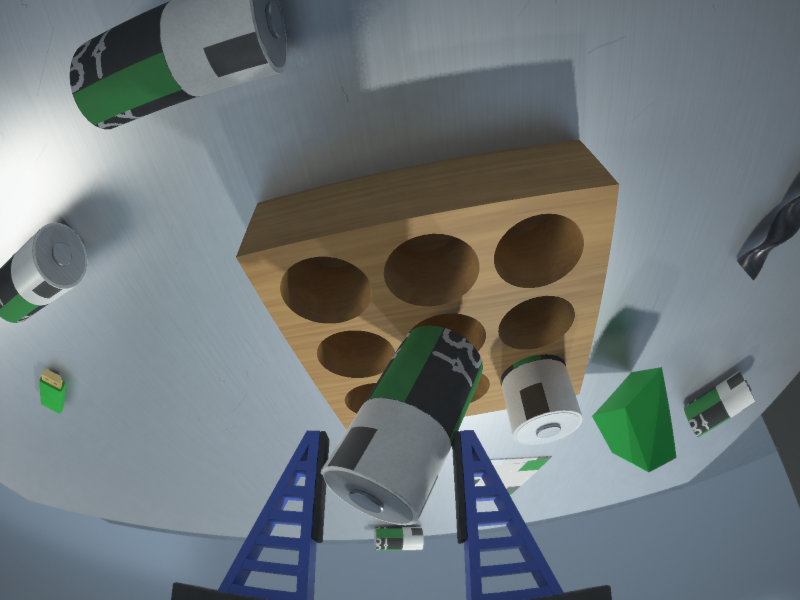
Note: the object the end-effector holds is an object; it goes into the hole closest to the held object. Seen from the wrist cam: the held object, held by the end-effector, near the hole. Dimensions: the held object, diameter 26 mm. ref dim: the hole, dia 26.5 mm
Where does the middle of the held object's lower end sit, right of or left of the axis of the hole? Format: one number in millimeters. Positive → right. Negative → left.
-2.0
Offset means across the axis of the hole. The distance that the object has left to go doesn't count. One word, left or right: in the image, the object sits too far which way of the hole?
left
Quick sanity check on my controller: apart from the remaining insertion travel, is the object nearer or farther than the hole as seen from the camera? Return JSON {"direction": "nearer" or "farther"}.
{"direction": "nearer"}
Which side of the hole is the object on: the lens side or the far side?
the lens side
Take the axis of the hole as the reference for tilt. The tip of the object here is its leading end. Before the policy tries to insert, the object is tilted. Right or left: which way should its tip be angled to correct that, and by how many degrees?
Left, 26 degrees
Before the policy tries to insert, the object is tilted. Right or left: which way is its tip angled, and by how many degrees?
Right, 26 degrees
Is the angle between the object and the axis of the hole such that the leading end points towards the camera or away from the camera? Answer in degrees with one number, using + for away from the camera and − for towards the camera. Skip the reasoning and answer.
10
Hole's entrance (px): (446, 341)
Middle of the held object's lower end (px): (442, 357)
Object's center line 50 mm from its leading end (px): (367, 499)
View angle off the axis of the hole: 51°
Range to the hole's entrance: 13.7 cm
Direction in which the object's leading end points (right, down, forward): [0.41, -0.59, 0.69]
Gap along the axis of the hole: 9.5 mm
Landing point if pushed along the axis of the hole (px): (439, 333)
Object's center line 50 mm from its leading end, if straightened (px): (462, 519)
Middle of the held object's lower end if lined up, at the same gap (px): (449, 364)
